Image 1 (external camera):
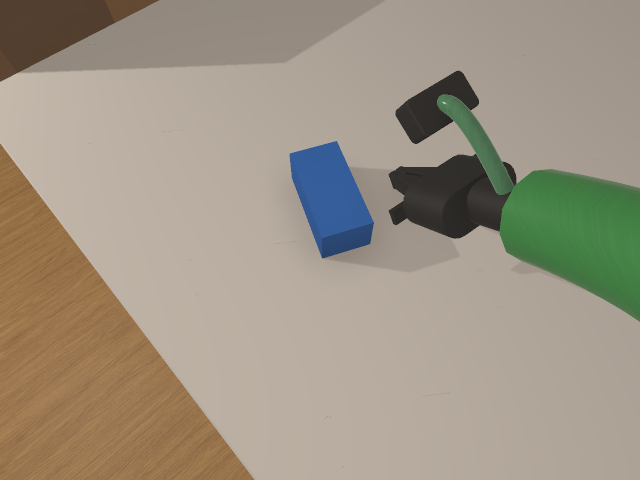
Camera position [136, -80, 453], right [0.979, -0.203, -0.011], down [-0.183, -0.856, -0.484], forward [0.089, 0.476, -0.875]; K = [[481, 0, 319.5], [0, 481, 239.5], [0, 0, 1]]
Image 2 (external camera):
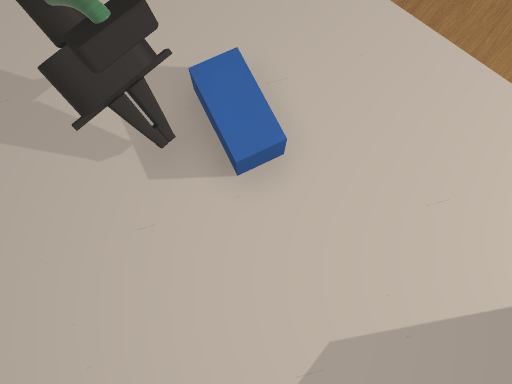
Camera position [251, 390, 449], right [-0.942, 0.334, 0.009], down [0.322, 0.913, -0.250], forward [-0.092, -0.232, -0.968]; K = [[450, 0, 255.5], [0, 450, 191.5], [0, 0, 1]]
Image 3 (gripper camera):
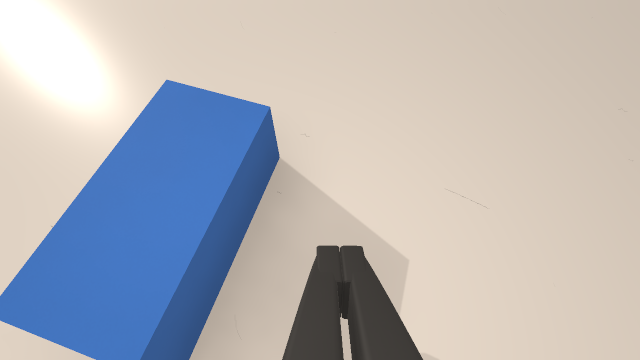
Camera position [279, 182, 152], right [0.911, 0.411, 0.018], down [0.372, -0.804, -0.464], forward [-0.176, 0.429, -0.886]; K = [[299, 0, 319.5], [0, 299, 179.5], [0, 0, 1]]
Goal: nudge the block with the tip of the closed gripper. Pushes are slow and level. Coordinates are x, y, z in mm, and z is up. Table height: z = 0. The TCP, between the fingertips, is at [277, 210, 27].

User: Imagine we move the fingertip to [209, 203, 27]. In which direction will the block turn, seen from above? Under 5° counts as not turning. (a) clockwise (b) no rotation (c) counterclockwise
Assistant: b
